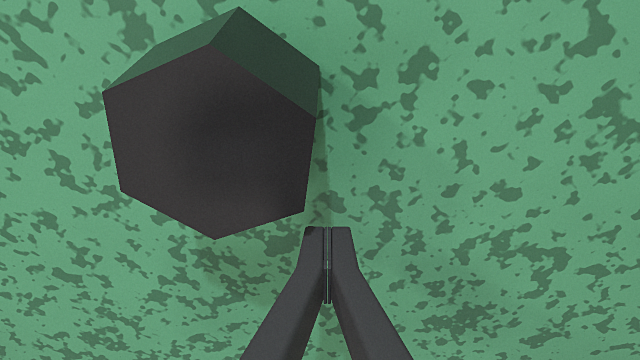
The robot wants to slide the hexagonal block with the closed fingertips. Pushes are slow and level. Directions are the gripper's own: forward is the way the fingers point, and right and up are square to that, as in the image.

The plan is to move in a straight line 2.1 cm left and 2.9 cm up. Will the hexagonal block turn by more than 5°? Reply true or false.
false

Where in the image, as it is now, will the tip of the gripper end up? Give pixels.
(263, 177)
